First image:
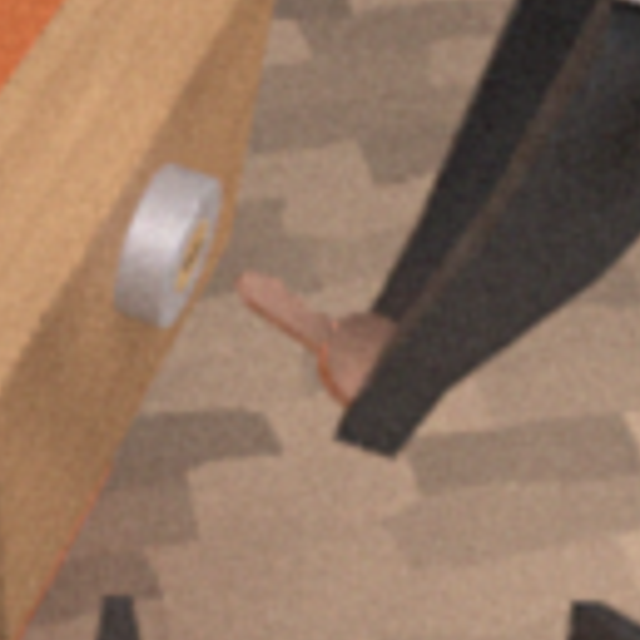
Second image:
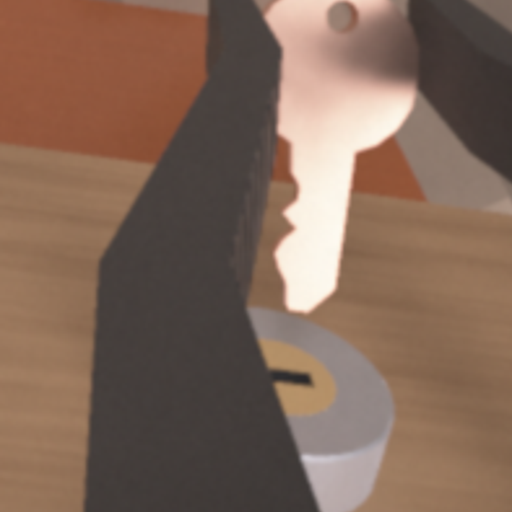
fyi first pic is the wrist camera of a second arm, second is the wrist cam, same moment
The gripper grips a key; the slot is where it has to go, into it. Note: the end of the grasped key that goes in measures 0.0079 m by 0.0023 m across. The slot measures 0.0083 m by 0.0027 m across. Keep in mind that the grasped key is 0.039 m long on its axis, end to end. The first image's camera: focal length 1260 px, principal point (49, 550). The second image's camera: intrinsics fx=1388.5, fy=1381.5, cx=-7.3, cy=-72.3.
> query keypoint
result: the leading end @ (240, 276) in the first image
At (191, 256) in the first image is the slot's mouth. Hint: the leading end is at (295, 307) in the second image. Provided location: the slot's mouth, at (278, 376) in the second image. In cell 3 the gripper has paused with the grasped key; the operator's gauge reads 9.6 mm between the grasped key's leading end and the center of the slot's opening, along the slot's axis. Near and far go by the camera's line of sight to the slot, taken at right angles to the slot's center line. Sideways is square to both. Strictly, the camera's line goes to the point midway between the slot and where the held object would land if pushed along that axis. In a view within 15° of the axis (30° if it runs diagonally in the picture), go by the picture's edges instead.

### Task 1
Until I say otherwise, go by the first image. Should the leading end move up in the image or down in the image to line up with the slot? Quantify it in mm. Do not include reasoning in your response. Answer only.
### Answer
up, 0.5 mm
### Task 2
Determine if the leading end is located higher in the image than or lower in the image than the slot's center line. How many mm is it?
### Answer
lower, 0.5 mm
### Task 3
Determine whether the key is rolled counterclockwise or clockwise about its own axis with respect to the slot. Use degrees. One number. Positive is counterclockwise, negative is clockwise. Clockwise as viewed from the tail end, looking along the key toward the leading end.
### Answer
0
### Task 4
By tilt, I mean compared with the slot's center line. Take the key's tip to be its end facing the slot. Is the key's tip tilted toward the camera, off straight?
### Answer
Yes.
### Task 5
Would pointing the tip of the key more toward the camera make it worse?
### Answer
Yes
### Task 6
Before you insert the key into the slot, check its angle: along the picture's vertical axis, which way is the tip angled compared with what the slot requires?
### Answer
Up
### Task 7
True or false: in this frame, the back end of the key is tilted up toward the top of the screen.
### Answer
False
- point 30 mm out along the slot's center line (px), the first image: (349, 313)
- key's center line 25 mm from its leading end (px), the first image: (352, 353)
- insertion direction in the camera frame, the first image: [-0.90, -0.38, 0.20]
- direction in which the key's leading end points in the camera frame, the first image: [-0.83, -0.53, -0.13]
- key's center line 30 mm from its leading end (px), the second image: (332, 59)
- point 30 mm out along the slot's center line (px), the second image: (336, 163)
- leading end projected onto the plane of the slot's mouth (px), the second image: (277, 372)
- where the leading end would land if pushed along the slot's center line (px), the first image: (191, 258)
